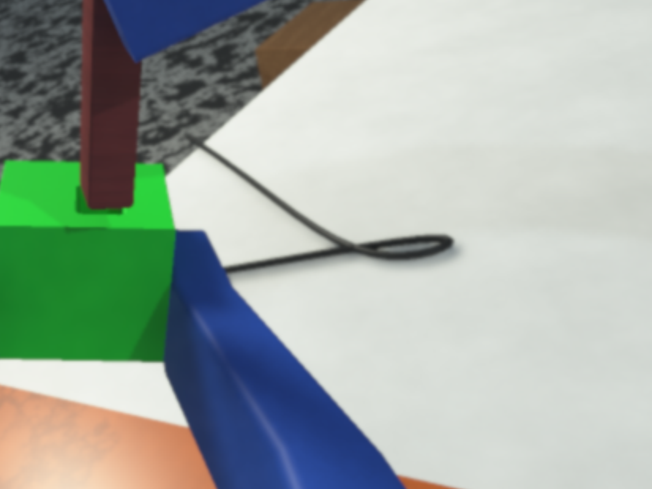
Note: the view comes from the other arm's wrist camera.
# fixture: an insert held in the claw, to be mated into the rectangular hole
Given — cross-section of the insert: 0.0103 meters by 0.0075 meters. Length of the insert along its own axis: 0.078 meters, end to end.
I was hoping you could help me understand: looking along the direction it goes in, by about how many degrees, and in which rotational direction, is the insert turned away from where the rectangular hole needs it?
8.8° counterclockwise
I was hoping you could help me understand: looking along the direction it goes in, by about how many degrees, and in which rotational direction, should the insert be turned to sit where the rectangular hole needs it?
8.8° clockwise
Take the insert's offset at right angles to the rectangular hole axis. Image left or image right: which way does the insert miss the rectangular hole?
Image right
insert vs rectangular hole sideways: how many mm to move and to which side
1 mm, left
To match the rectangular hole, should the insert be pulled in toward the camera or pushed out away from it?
Pushed out
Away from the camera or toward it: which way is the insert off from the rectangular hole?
toward
